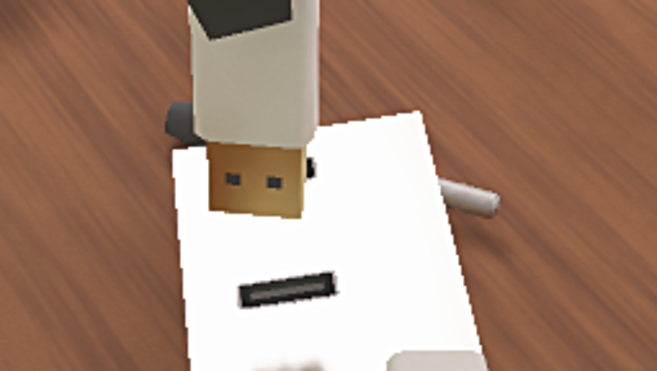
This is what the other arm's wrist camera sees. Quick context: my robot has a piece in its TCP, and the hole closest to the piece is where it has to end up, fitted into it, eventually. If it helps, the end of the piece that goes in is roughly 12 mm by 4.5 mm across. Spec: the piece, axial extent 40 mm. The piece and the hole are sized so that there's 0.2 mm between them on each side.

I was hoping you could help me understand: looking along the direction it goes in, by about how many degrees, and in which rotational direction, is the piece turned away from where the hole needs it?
13.7° clockwise
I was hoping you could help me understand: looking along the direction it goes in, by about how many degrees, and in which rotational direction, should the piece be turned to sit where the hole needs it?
13.7° counterclockwise
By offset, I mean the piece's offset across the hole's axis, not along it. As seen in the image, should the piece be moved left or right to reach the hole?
Right
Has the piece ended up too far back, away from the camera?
Yes
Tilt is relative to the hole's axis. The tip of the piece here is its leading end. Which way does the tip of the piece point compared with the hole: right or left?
Left
